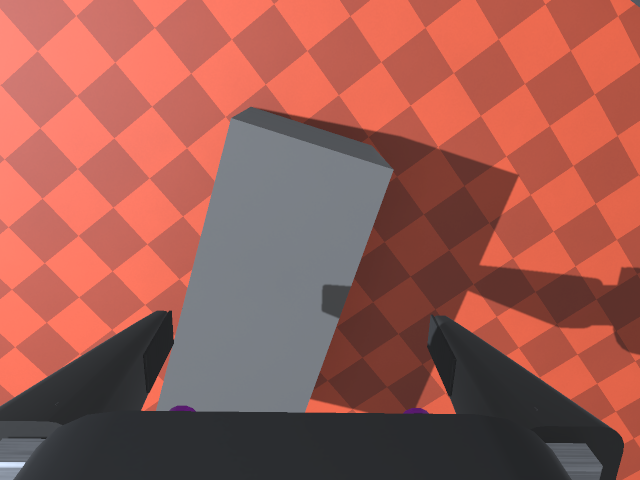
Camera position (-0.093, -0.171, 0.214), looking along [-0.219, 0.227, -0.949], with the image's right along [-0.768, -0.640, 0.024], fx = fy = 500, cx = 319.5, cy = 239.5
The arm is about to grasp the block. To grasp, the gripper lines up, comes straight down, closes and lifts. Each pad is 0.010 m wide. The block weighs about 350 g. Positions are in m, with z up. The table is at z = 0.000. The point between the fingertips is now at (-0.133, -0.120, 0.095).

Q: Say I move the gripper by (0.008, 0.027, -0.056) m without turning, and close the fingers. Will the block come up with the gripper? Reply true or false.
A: false
